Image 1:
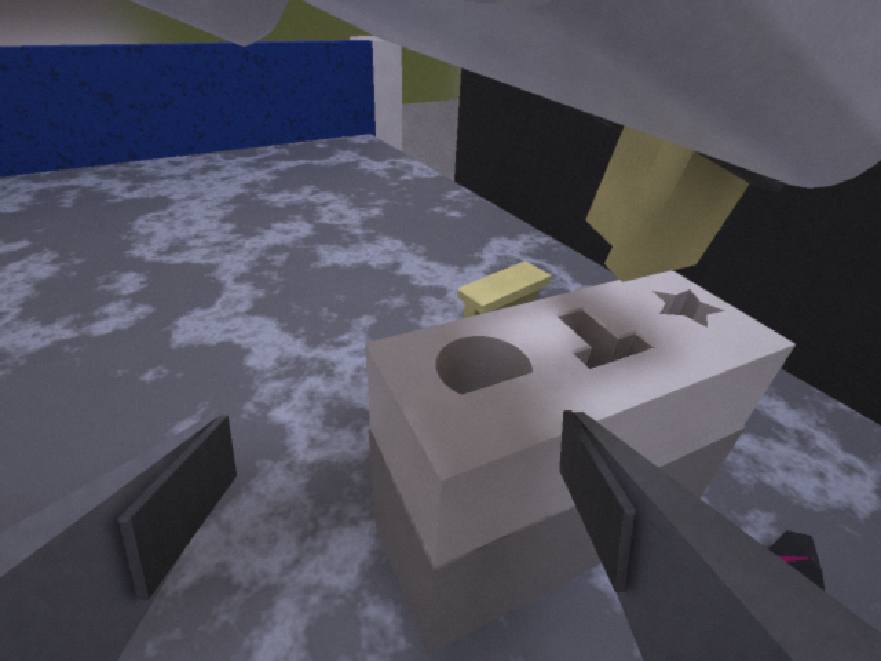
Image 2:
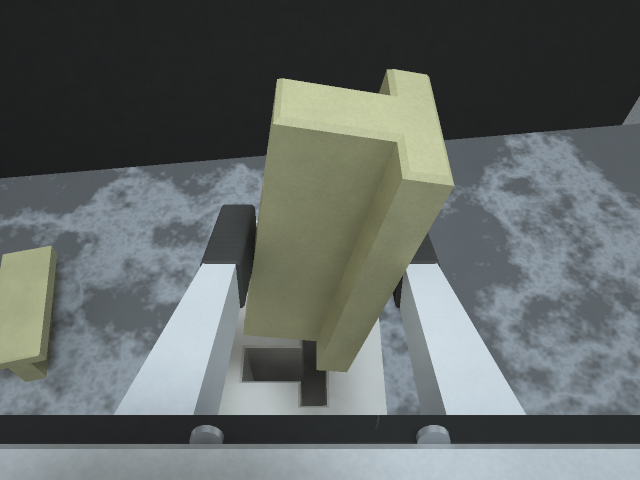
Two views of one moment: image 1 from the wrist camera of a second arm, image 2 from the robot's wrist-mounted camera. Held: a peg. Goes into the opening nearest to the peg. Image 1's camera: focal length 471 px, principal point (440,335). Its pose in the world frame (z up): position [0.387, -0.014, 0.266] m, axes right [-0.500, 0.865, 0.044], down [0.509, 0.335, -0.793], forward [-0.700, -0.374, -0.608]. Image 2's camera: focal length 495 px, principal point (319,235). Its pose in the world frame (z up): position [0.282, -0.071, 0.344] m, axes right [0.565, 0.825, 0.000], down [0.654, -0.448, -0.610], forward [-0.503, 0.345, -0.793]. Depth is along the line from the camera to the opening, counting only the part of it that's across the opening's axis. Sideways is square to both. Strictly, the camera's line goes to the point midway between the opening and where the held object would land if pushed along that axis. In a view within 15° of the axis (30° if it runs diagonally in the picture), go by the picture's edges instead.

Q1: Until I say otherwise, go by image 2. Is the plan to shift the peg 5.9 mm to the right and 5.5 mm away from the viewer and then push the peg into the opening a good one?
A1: No. That move goes the wrong way. Tilt the peg's rear end 11° to the left, pivoting on its tip. Move the peg 5.9 mm to the left and 5.5 mm away from the viewer. Then slide it straight in.
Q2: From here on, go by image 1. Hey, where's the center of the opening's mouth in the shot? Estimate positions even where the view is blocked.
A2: (595,332)
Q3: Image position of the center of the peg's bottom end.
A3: (627,246)
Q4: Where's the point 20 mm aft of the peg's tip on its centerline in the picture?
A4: (651,199)
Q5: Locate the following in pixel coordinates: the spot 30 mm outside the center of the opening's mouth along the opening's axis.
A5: (613,275)
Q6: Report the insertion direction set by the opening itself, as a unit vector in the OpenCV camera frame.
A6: [-0.04, 0.79, 0.61]
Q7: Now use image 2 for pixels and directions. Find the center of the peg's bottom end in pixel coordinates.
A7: (295,321)
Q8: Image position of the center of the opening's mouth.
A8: (284,363)
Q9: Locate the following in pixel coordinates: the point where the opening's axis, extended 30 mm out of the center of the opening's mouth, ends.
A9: (280,331)
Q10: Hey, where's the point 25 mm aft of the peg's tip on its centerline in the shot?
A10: (307,284)
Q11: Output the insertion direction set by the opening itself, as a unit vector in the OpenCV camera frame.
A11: [0.00, 0.61, 0.79]
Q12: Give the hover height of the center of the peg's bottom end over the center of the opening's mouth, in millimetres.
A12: 47.1
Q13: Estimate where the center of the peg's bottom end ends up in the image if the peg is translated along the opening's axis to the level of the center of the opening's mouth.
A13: (299,373)
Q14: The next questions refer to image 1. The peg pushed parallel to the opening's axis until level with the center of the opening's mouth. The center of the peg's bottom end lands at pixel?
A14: (596,343)
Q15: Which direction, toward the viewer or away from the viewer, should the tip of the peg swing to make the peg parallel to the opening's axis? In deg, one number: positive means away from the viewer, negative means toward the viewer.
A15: -6
